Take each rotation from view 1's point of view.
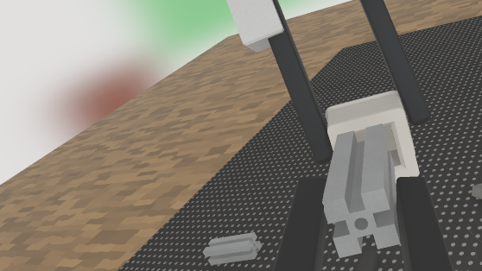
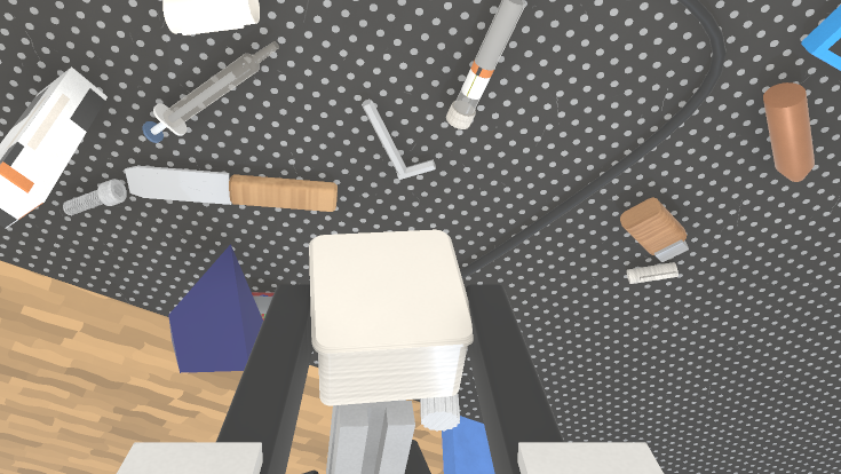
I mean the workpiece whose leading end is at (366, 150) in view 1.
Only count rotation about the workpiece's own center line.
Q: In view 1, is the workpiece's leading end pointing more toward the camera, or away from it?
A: away
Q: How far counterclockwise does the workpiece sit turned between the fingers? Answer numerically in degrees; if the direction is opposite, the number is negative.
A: +15
